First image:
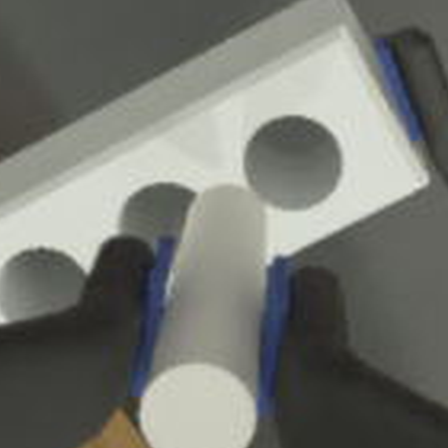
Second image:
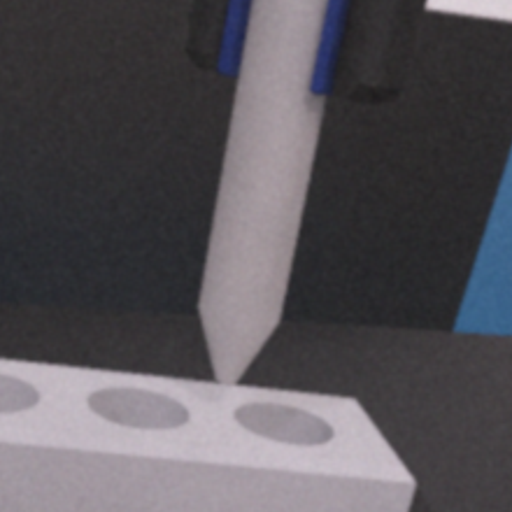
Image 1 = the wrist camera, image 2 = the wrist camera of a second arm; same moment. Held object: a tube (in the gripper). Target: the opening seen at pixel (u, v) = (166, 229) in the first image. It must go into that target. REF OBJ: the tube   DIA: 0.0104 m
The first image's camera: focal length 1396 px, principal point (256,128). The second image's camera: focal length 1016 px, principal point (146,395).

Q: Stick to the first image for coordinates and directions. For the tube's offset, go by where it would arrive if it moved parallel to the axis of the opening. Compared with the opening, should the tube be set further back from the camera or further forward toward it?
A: Further back

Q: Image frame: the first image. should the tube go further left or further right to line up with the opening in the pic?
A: further left

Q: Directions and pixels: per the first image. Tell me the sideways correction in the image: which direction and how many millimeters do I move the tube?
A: Left, 8 mm
